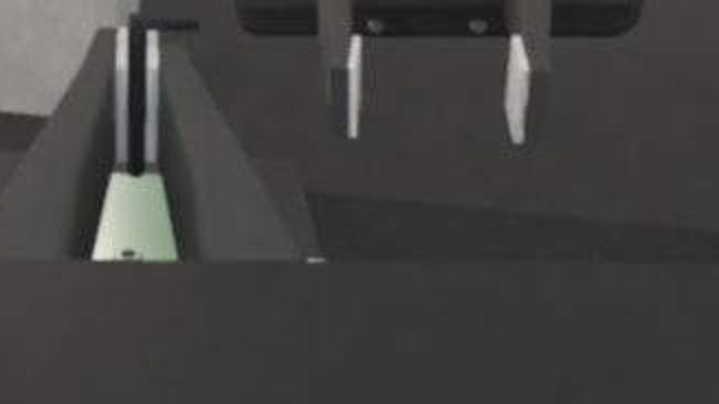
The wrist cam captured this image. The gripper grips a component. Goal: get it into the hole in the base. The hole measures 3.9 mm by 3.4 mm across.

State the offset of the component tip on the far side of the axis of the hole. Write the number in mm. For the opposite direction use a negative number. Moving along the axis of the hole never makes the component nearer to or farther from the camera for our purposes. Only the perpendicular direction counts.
-2.8
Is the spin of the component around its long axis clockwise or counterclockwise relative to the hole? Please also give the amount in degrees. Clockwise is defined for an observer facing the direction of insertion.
Can't tell exactly from this view: probably between 14 degrees clockwise and 41 degrees counterclockwise. A closer look or another angle would help.
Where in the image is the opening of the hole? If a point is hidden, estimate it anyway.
[128, 253]
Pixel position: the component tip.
[136, 174]
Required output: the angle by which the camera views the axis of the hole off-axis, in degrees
55 degrees
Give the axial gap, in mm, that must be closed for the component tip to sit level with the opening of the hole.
22.1 mm
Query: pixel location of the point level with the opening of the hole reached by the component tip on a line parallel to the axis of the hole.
[135, 261]
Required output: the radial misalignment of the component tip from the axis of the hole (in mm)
3.2 mm
